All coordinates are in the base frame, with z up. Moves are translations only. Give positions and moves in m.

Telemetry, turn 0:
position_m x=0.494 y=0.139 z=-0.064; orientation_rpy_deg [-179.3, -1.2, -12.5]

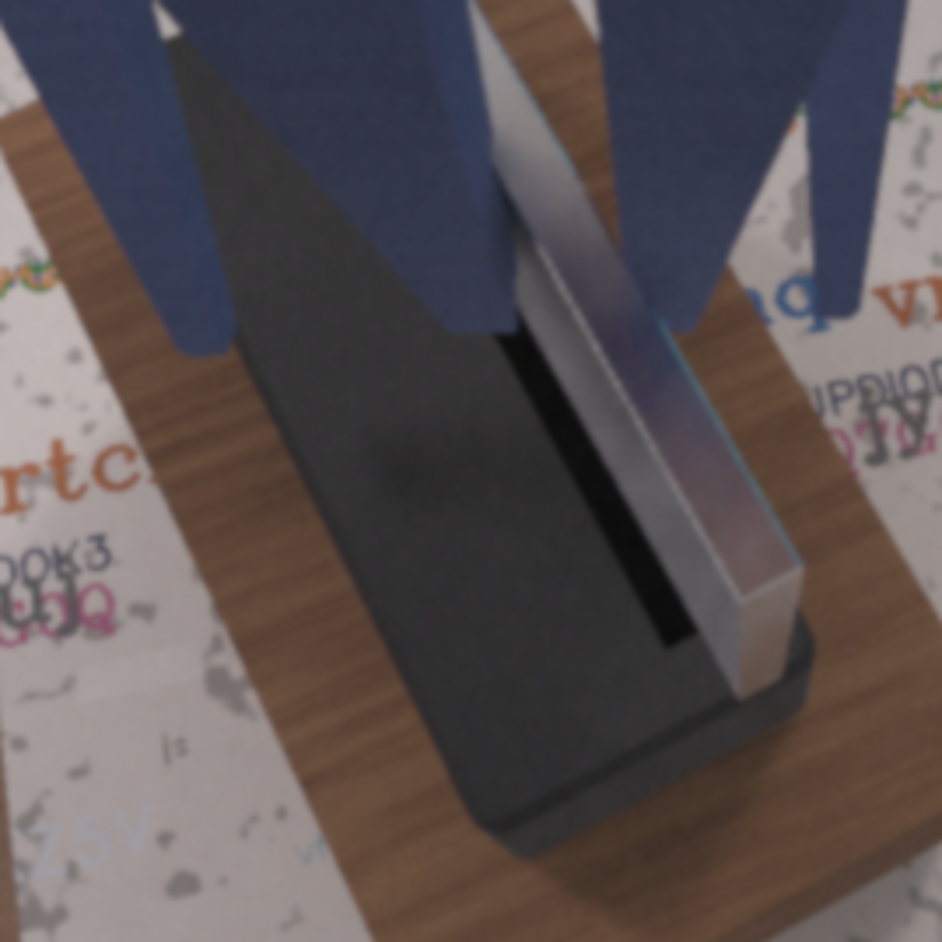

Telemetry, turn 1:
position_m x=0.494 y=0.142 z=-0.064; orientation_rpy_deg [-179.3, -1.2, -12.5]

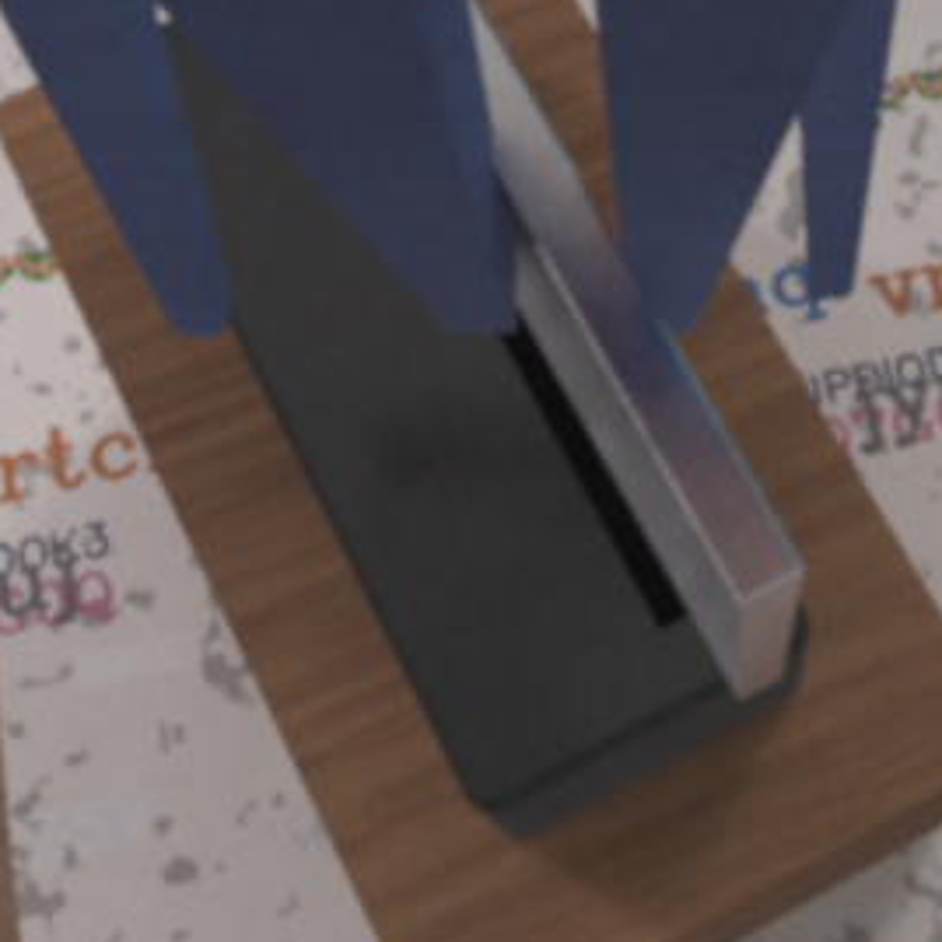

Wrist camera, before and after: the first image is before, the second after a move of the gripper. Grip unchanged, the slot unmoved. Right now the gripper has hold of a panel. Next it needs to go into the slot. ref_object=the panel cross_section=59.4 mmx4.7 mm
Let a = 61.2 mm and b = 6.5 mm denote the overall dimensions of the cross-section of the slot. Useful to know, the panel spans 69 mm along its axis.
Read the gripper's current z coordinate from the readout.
-0.064

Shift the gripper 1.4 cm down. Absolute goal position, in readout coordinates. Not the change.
x=0.494 y=0.142 z=-0.078
